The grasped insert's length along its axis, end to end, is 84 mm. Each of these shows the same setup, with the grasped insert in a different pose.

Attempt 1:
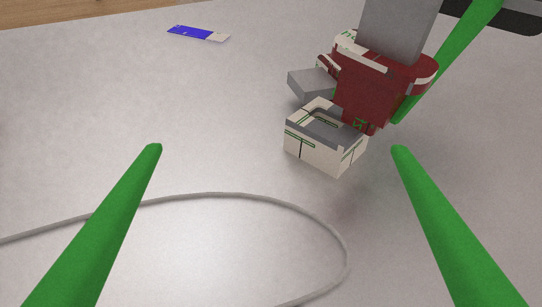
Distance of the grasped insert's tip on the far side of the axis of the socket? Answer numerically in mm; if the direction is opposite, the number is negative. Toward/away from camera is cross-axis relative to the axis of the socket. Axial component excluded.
-3.8
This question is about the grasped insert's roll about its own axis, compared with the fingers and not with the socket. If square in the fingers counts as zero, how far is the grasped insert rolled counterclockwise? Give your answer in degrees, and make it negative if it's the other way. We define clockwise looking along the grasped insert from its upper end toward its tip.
0
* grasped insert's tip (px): (359, 124)
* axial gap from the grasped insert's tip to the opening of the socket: 1.0 mm

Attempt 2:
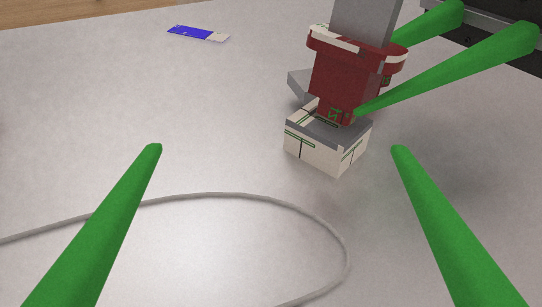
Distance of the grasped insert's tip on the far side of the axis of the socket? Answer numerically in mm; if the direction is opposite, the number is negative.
-4.1
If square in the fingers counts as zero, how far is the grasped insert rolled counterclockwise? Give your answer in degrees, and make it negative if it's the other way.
+26
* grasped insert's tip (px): (335, 117)
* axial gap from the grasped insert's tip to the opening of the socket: 2.8 mm

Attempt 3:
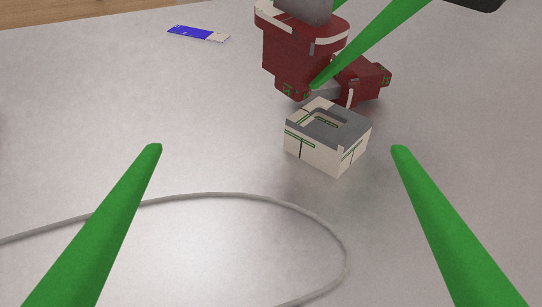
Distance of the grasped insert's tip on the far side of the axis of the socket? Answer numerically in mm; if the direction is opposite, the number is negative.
+4.3
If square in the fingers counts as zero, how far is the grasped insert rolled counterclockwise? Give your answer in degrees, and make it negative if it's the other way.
0
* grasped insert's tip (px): (292, 91)
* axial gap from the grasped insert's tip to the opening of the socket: 13.0 mm

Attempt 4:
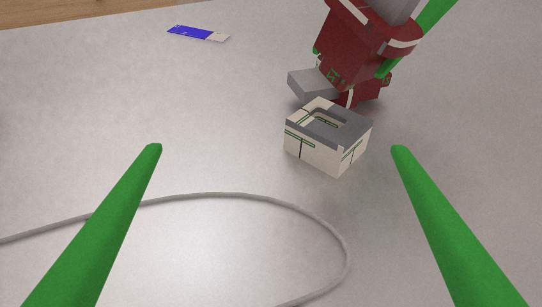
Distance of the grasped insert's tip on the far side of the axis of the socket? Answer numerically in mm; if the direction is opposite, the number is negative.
+6.0
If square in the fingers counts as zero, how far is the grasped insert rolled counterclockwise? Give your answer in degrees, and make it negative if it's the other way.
-14
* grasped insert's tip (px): (334, 78)
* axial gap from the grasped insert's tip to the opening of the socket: 25.3 mm

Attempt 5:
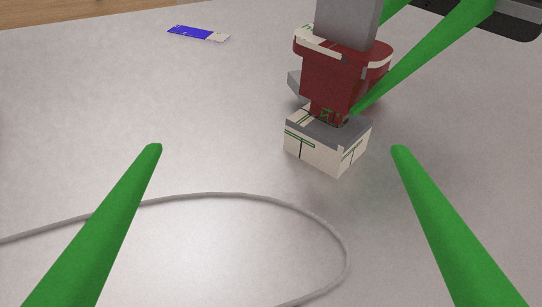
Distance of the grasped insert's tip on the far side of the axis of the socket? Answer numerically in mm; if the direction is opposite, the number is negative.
-0.1
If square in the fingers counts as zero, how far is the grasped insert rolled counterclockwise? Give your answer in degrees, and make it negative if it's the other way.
+10
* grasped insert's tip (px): (328, 115)
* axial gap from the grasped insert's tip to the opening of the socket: 0.9 mm

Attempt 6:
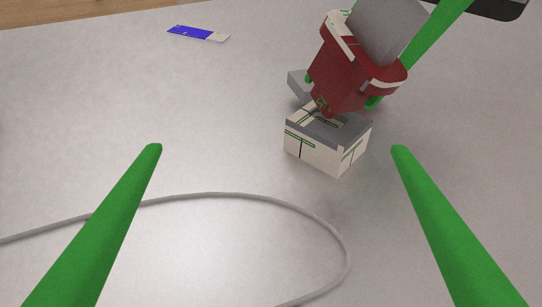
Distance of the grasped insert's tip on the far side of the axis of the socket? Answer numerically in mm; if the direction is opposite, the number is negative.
+1.9
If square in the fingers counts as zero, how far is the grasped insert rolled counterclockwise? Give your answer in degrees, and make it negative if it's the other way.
-21
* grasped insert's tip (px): (324, 104)
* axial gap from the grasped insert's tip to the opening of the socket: 7.2 mm

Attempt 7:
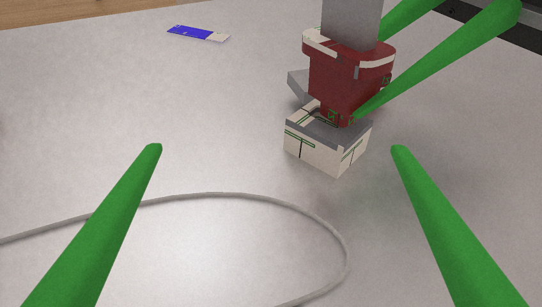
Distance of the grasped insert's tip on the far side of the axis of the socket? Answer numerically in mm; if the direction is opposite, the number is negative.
-1.6
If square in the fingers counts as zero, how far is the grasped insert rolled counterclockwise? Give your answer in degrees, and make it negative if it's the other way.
0
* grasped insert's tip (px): (337, 117)
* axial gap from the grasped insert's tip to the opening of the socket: 1.1 mm
